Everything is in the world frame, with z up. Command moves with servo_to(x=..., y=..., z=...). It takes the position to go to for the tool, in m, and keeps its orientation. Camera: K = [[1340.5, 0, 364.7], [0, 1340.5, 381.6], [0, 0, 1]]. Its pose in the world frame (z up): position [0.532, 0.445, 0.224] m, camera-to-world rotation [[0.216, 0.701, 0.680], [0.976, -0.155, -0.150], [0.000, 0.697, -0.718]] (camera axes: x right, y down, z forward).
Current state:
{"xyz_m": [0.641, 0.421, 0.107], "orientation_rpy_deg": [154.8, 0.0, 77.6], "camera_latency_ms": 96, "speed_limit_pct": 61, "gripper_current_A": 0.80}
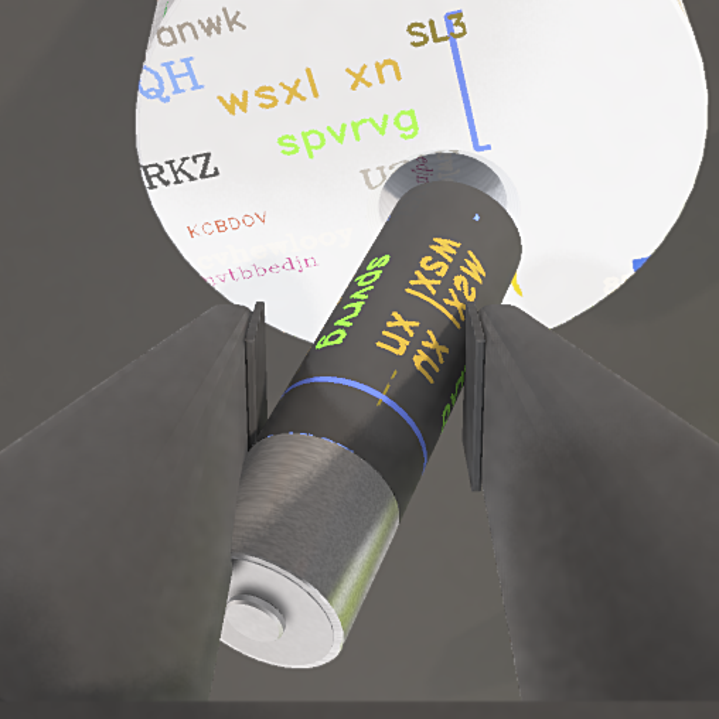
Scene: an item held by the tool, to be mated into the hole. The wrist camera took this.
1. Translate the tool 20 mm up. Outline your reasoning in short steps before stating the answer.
Now at [0.641, 0.421, 0.107]
Move by [0.000, 0.000, 0.020]
x: 0.641 + 0.000 = 0.641
y: 0.421 + 0.000 = 0.421
z: 0.107 + 0.020 = 0.127
Final answer: servo_to(x=0.641, y=0.421, z=0.127)
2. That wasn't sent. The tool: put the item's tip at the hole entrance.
servo_to(x=0.655, y=0.418, z=0.082)
